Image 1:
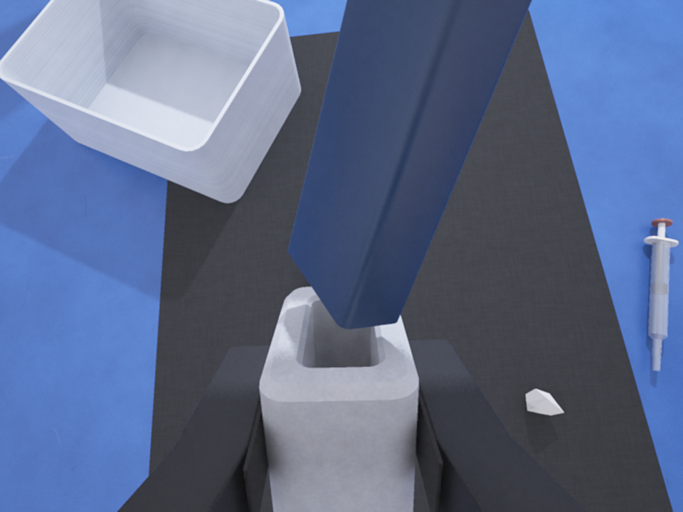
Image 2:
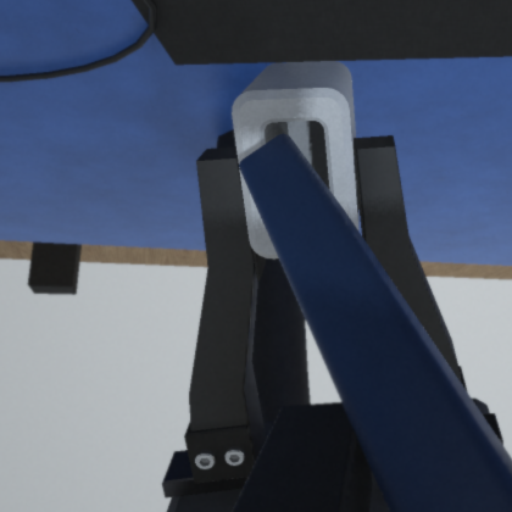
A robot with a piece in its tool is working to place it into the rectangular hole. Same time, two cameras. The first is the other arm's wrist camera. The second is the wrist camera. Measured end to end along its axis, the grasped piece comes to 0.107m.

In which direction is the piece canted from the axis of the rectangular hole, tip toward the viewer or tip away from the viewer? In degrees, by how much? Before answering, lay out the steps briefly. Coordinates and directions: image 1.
If it were straight, the piece would be seen about 67° from end-on
It's seen about 59° from end-on
Its tail end leans 67 - 59 = 8° toward the viewer, so its tip points away from the viewer
Final answer: Away, 8°
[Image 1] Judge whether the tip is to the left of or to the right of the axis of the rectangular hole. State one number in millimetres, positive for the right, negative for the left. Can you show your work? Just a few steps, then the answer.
Tip at (338, 282), rectangular hole at (340, 324)
Gap along the axis ≈ 9.4 mm
Pushed straight in, it lands at (340, 324)
Its miss has a component of 0.7 px to the left
Scale that way ≈ 4.9 px/mm
Offset = 0.7 / 4.9 = 0.1 mm
Final answer: -0.1
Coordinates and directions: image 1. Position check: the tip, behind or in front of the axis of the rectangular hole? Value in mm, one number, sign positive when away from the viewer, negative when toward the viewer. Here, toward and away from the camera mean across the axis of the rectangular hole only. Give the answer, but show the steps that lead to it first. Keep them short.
Image 1: tip at (338, 282), rectangular hole at (340, 324)
Image 2: tip at (295, 191), rectangular hole at (299, 179)
Let g be the gap along the axis, d the offset away from image 1's camera, and s the offset to the right in image 1
s ≈ -0.1 mm
In image 1 it looks 8.1 mm out along the axis: 0.87 g + 0.49 d = 8.1
In image 2 it looks 2.9 mm out along the axis: 0.29 g - 0.89 d - 0.36 s = 2.9
Solving: g = 9.4 mm, d = -0.2 mm
Final answer: -0.2
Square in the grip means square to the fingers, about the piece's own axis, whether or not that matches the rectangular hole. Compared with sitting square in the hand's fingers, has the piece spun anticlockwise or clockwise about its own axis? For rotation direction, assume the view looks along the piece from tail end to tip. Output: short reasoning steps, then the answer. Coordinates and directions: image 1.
Across its tip, its midline runs from (309, 283) to (365, 280)
Square in the fingers, that would run from (306, 275) to (370, 288)
So it's rolled about 25° anticlockwise
Final answer: Anticlockwise
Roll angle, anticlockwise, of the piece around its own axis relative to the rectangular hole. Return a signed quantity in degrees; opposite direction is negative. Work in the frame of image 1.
+29
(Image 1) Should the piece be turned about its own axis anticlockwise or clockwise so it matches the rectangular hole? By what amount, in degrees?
Clockwise, 29°
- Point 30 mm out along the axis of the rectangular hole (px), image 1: (336, 176)
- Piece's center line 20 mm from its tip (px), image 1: (368, 187)
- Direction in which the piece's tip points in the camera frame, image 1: [-0.26, 0.85, 0.45]
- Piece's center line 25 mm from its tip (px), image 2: (323, 241)
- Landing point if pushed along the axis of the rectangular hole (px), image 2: (298, 179)
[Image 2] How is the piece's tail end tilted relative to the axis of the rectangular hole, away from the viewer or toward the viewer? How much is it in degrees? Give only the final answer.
Away, 2°
